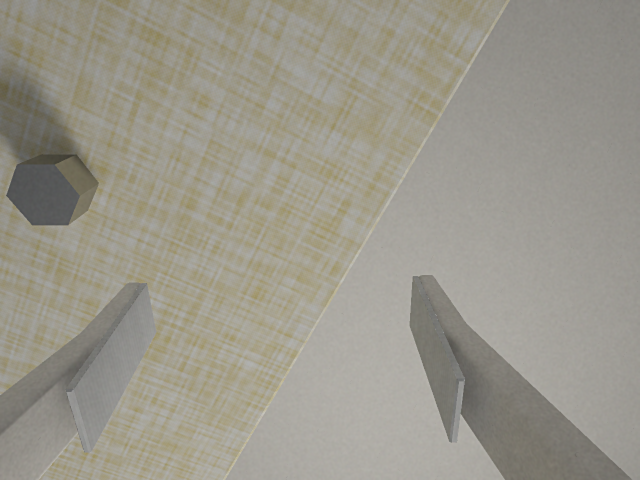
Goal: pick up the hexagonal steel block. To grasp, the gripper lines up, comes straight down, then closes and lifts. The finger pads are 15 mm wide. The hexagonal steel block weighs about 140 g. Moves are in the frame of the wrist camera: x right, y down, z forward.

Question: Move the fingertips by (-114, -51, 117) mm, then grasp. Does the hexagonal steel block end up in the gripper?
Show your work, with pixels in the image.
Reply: Open fingertips: (12, 175) and (144, 171)
Their height above the table: 4 mm
Way in: clear.
The fingers overlap it by 18 mm from their tips.
Width at the pads: 35 mm
Once gripped, the pads press on it head-on.
Weight: about 140 g
Center of mass: (54, 189), 6 mm horizontally from the middle of where it's gripped
The pads can hold that.
Answer: Yes
